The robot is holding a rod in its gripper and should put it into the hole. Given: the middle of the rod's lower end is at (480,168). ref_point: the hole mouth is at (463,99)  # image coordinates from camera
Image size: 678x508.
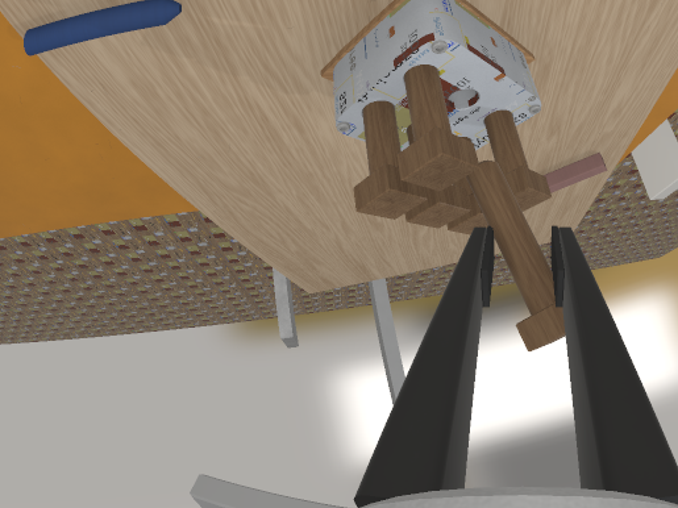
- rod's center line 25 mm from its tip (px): (505,218)
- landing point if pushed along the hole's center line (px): (463,101)
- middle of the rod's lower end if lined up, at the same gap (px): (480,166)
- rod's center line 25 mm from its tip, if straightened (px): (494,222)

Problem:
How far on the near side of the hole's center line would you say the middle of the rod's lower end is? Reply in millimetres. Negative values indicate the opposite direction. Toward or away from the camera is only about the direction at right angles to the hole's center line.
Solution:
-1.1

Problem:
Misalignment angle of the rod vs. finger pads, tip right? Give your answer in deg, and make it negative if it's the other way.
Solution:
-25.1

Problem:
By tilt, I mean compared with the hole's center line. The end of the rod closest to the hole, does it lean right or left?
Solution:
It leans left.
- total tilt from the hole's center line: 10.2°
